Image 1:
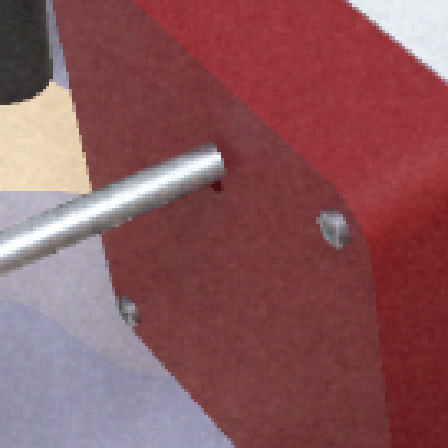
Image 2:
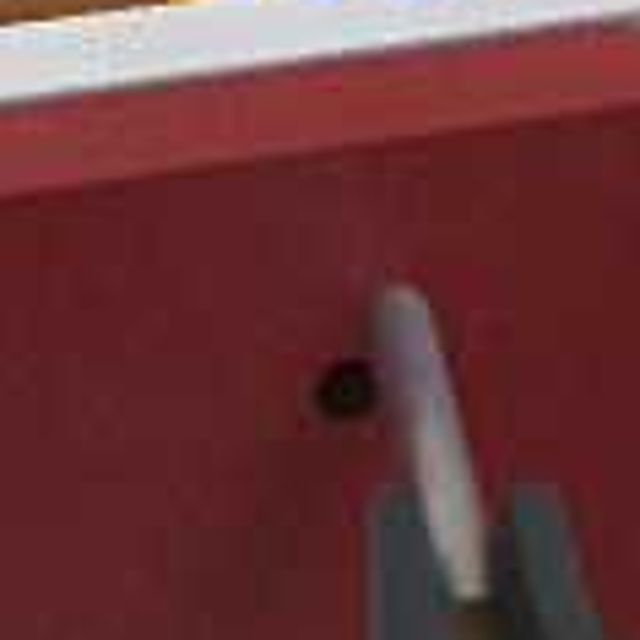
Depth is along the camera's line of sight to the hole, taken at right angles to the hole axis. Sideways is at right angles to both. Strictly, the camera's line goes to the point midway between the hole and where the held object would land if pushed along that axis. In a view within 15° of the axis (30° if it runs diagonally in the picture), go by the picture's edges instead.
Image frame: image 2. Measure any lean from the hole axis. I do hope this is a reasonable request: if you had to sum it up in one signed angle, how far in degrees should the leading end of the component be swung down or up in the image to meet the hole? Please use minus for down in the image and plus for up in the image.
-3°
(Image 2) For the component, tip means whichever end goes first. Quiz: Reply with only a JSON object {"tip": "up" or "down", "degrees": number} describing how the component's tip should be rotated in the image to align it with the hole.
{"tip": "down", "degrees": 3}
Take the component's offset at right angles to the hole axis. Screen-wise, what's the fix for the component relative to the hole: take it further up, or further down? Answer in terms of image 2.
Take it further down on the screen.
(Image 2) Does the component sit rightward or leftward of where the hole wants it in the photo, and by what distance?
Rightward, 3.2 mm
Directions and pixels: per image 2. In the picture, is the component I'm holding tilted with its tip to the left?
No
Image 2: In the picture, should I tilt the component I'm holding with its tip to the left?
Yes
